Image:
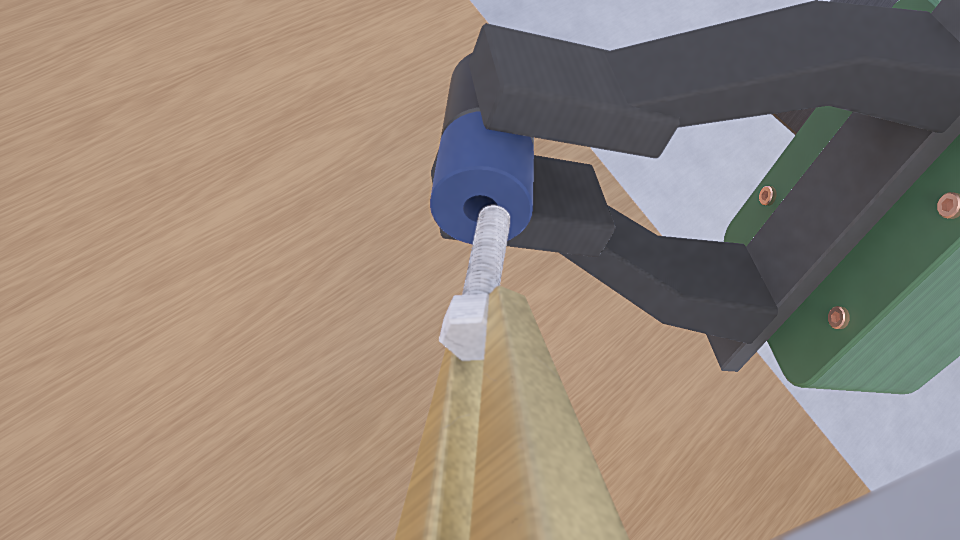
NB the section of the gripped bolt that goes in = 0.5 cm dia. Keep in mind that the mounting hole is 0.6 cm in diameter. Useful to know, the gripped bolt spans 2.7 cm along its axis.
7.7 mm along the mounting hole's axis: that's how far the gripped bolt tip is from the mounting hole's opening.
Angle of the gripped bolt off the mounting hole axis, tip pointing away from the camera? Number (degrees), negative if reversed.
2.9
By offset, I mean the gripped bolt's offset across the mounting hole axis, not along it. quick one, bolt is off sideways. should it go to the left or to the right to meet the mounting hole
to the left
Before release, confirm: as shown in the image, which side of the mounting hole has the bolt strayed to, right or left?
Right
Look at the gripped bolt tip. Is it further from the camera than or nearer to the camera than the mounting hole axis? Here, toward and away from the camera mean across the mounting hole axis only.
nearer
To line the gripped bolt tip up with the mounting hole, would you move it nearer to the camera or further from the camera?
further
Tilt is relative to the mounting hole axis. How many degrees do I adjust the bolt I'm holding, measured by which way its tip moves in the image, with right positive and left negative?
-3.9°
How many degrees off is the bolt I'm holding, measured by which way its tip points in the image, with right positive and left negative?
3.9°
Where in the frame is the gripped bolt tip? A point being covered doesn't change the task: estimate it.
(494, 217)
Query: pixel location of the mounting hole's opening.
(480, 209)
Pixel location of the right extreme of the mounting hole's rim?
(498, 210)
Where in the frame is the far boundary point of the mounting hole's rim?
(479, 222)
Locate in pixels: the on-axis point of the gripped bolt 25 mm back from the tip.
(473, 333)
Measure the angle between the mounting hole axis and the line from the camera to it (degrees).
40.0 degrees
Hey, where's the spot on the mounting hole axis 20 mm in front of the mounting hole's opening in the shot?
(472, 295)
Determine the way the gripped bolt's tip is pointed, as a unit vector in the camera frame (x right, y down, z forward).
[0.13, -0.65, 0.75]
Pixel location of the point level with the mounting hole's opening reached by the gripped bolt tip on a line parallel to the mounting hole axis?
(497, 186)
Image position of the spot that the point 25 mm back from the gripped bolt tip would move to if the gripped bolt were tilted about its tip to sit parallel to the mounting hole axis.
(485, 340)
